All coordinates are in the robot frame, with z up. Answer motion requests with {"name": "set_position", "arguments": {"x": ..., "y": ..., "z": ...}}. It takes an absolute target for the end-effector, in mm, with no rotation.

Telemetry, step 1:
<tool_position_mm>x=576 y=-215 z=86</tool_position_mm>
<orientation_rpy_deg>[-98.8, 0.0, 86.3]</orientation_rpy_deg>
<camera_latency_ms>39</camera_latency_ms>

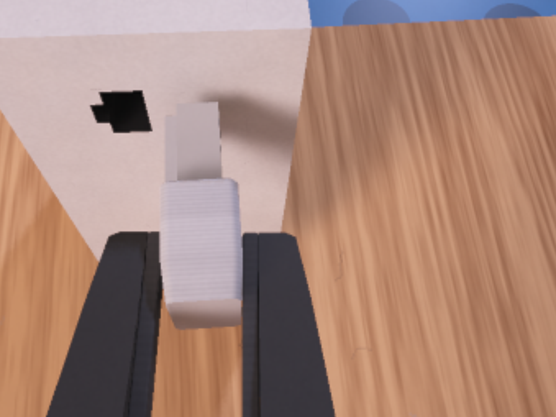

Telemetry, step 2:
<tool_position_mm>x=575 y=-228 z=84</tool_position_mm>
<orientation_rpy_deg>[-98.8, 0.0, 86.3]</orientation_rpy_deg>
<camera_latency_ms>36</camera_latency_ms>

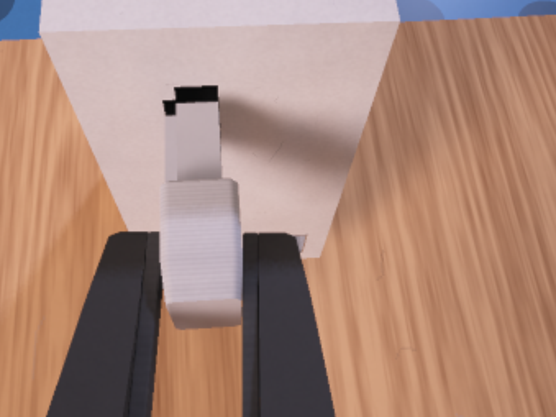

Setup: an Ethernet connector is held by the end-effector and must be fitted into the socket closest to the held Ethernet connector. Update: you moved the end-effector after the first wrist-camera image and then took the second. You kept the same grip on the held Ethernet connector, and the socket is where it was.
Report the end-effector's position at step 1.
x=576 y=-215 z=86
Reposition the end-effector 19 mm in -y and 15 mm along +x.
{"name": "set_position", "arguments": {"x": 590, "y": -247, "z": 84}}
